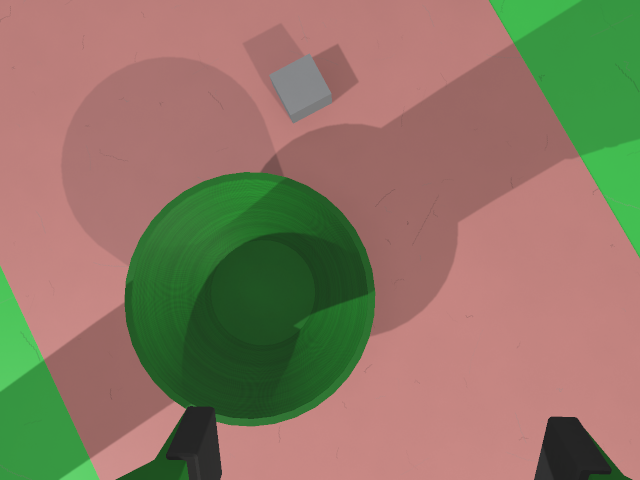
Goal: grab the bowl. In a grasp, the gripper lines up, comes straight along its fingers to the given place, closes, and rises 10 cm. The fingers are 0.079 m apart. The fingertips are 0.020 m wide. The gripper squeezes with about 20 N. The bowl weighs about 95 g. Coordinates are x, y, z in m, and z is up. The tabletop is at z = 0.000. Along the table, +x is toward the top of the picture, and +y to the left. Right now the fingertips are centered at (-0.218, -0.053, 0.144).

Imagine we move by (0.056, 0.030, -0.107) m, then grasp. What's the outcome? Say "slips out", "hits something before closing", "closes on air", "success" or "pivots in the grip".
pivots in the grip

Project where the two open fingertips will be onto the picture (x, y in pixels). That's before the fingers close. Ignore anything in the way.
(219, 242) and (377, 244)

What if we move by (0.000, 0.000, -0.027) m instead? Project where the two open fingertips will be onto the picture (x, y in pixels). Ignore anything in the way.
(242, 408) and (498, 415)

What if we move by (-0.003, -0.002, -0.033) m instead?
(251, 412) and (498, 419)
